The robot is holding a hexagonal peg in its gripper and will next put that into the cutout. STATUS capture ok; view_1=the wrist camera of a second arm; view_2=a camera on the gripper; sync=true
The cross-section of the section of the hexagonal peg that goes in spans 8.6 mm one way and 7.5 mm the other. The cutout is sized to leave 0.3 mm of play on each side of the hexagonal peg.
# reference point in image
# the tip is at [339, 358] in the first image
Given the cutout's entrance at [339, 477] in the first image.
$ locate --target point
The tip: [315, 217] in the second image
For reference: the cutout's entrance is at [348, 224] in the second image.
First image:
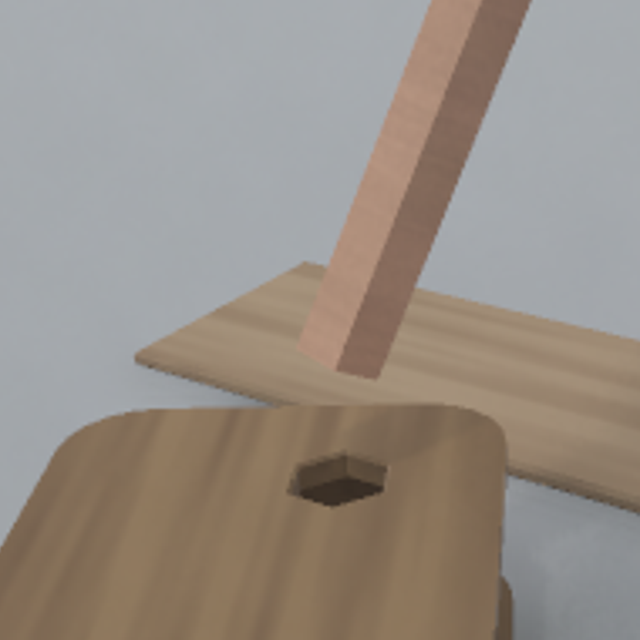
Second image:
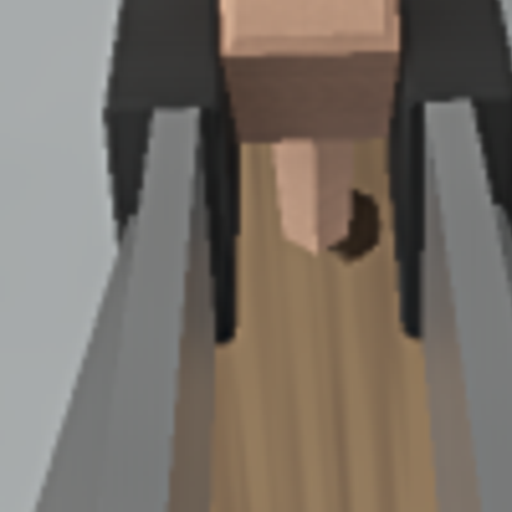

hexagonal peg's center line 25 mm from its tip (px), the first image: [446, 88]
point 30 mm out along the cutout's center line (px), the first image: [306, 158]
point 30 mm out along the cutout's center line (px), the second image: [237, 238]
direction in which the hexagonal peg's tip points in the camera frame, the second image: [0.01, 0.20, 0.98]
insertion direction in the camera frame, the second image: [0.41, -0.04, 0.91]
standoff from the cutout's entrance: 11.3 mm
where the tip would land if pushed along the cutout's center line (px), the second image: [353, 213]
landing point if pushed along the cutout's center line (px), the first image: [350, 470]

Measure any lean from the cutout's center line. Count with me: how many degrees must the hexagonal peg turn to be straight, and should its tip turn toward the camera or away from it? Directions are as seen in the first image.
9.0 degrees, away from the camera.

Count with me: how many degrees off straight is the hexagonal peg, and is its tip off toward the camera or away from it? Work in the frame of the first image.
9.0 degrees, toward the camera.

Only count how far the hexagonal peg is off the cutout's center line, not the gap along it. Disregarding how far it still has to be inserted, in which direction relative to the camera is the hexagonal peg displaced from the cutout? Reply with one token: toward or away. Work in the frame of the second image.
toward

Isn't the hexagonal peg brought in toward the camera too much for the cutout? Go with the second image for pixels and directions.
Yes

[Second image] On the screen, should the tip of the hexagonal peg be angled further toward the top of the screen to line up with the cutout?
Yes
